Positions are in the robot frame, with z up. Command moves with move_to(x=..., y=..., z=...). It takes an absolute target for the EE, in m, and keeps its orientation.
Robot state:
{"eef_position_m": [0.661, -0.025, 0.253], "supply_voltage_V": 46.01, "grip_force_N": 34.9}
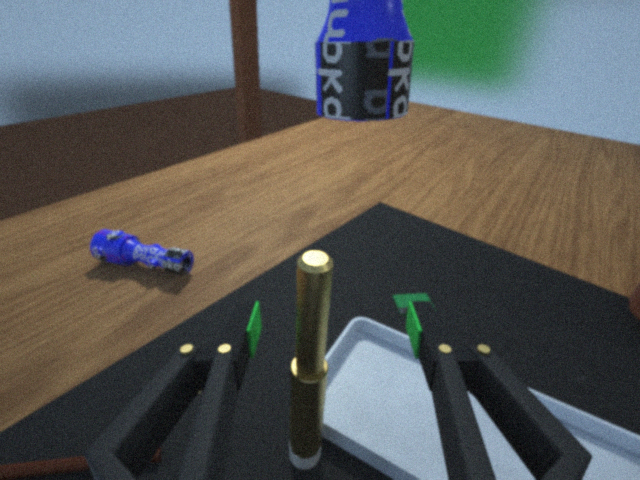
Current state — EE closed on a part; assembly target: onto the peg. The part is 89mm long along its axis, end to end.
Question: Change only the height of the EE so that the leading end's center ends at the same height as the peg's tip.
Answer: move_to(x=0.661, y=-0.025, z=0.199)
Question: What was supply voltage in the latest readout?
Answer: 46.01 V
